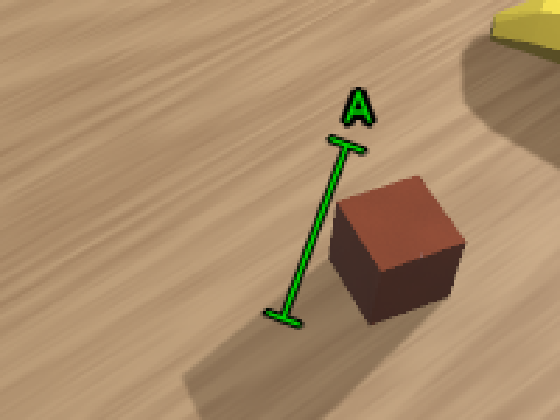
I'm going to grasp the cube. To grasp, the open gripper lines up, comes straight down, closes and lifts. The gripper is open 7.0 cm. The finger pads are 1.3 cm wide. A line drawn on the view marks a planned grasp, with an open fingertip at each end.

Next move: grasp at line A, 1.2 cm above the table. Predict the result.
It slips out as the fingers close.
